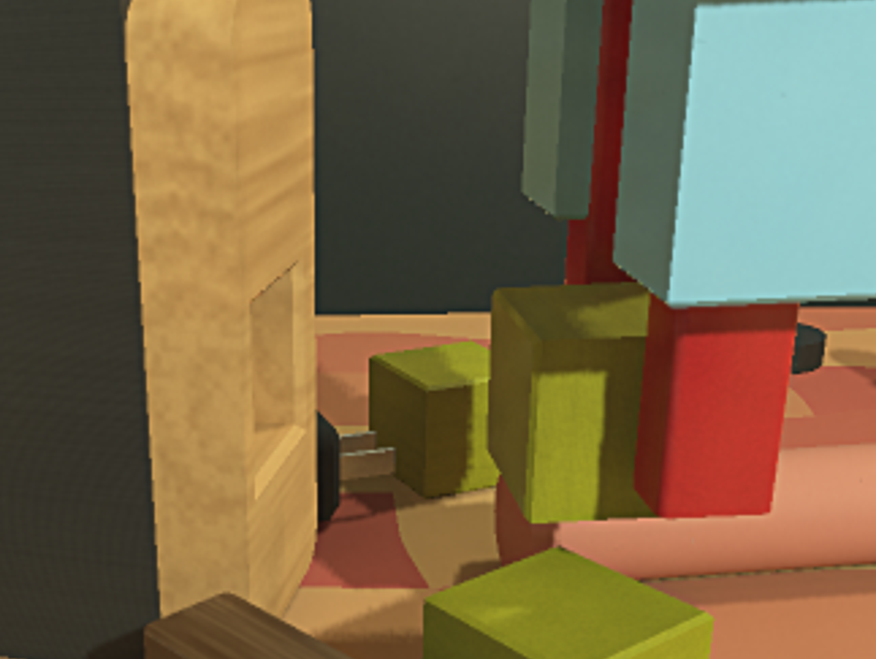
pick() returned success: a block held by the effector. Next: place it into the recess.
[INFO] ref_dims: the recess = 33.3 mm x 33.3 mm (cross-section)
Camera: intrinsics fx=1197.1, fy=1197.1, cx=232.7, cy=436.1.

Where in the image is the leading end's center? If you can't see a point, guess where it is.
[507, 401]
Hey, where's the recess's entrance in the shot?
[280, 372]
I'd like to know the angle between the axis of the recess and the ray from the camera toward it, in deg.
74.9°
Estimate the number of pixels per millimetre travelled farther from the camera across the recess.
1.4
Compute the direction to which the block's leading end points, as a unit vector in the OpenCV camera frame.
[-1.00, 0.05, 0.00]
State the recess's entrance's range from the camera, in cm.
22.9 cm
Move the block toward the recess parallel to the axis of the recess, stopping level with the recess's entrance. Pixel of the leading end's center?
[269, 385]
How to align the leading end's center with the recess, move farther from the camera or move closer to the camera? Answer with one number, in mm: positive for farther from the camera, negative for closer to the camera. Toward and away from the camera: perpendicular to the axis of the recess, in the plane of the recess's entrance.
+7.7
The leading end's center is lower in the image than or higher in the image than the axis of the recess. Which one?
Lower
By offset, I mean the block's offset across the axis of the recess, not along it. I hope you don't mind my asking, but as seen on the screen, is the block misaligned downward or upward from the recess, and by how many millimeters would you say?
Downward, 2.5 mm
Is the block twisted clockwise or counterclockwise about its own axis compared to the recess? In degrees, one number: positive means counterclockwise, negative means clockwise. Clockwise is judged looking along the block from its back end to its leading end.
+1.3
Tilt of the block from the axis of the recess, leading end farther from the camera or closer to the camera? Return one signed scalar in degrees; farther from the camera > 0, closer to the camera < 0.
-17.5
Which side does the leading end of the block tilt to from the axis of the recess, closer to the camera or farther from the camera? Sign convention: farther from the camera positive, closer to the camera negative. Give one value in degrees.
-17.5
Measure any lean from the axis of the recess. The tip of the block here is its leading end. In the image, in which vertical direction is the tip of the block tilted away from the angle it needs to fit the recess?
Down
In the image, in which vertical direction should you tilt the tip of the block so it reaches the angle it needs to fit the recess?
Up
